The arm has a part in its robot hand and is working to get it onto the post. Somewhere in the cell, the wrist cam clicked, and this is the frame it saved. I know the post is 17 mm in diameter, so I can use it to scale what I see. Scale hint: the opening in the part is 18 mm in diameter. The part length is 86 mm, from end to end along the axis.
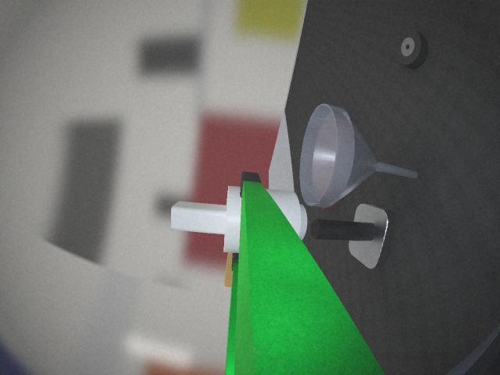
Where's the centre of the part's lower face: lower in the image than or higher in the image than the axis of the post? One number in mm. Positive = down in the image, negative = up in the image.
-3.7

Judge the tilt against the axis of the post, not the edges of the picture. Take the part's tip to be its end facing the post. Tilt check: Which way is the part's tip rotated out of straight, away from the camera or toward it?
The tip is rotated 4.7° away from the camera.

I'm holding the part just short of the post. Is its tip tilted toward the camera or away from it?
Away from the camera.

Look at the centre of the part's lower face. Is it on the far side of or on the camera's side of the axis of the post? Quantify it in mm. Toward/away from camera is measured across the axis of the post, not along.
Unclear from this view: somewhere between 22.0 mm to the camera's side and 12.0 mm to the camera's side. A closer look or another angle would help.

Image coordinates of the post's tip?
(312, 228)

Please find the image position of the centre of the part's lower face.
(299, 222)

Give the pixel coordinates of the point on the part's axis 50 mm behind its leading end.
(228, 219)

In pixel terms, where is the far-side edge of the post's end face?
(310, 228)

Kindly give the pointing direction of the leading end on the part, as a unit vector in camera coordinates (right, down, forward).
[0.99, 0.08, 0.11]

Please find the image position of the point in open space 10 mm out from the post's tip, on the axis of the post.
(301, 227)

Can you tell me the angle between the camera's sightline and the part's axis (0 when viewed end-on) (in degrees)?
67.9°

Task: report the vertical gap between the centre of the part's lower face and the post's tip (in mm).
18.0 mm

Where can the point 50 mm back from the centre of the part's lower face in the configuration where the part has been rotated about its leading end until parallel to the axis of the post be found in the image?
(229, 215)

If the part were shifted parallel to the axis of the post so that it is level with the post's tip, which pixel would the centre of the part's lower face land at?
(322, 224)
